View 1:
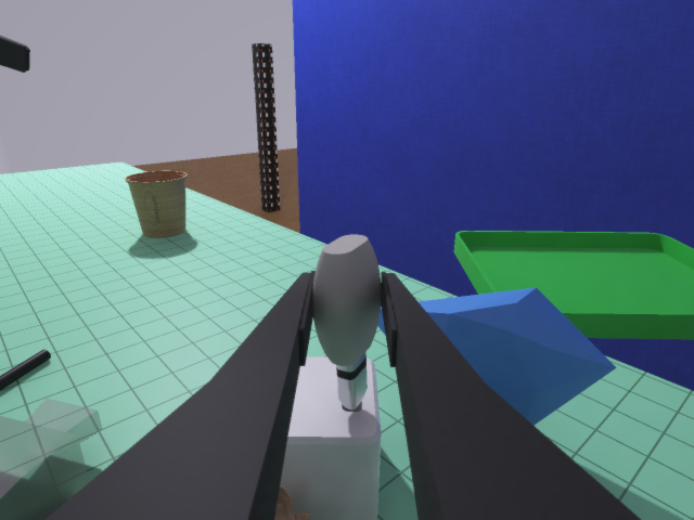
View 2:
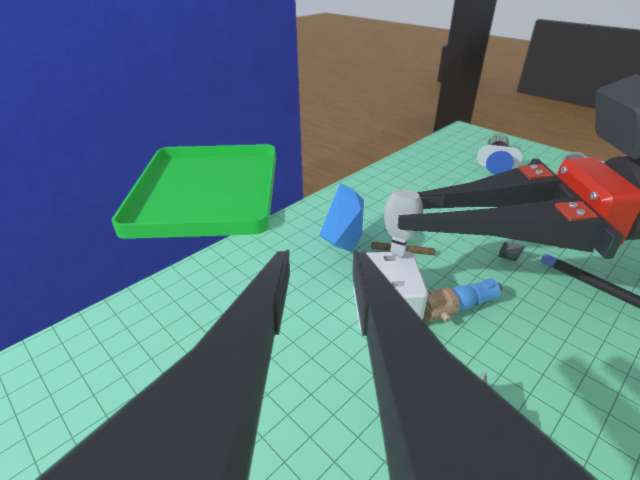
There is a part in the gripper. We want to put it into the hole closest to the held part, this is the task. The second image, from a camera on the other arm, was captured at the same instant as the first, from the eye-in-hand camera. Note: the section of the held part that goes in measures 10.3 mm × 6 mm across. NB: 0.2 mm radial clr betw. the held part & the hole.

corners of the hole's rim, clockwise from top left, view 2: (383, 255), (397, 254), (399, 260), (384, 261)
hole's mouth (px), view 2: (391, 257)
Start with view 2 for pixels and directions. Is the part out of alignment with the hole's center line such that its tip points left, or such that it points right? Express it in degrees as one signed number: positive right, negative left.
-1
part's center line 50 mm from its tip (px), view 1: (345, 249)
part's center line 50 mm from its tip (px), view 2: (406, 196)
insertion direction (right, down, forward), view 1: [-0.01, 0.93, 0.37]
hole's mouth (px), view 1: (352, 399)
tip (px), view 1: (353, 402)
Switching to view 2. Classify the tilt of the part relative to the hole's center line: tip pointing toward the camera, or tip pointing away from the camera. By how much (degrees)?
away, 3 degrees
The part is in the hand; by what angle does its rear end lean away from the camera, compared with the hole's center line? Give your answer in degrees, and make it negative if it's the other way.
-3
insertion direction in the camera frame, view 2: [0.01, 0.80, 0.60]
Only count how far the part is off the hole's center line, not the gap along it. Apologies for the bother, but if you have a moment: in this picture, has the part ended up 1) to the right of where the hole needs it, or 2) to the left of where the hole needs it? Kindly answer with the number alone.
1
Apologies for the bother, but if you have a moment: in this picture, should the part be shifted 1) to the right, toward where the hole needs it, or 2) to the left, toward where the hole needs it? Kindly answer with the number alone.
2
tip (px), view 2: (397, 254)
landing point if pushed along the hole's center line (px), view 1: (353, 408)
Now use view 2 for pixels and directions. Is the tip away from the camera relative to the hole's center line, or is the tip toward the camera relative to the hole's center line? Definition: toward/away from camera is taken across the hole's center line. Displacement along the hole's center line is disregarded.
away
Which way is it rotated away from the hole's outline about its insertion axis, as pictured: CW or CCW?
CW
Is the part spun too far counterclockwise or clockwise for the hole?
Clockwise
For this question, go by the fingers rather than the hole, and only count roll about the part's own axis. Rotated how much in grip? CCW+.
-29°
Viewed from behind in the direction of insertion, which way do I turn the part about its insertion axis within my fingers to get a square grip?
Anticlockwise
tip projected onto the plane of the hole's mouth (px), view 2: (397, 257)
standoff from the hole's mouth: 0.0025 m
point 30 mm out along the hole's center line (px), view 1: (353, 316)
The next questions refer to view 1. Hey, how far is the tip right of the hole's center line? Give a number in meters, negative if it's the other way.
0.0004
